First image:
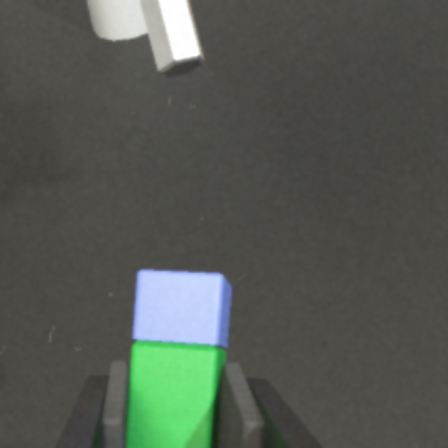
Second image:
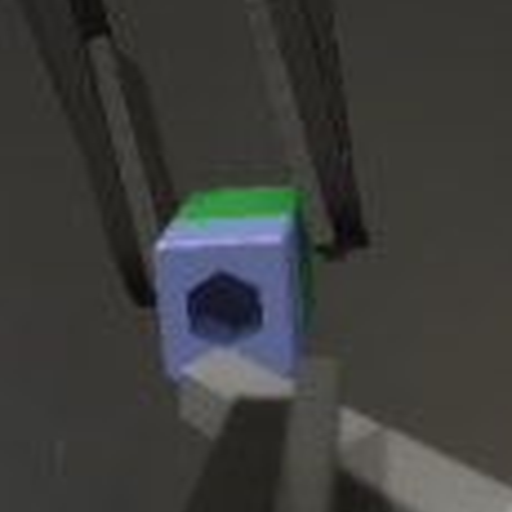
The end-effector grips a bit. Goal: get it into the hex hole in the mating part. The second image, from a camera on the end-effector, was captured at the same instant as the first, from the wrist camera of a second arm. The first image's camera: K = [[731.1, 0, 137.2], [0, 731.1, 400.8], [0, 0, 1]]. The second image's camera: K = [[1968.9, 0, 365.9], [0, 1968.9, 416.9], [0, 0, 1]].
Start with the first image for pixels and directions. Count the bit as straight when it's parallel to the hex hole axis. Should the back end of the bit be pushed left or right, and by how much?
Right, 20°
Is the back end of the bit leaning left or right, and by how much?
Left, 20°
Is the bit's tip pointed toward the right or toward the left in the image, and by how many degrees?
Toward the right, 20°
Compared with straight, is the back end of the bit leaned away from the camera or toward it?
Toward the camera
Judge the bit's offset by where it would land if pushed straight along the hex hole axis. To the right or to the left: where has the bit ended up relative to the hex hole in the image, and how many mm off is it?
To the left, 2.7 mm
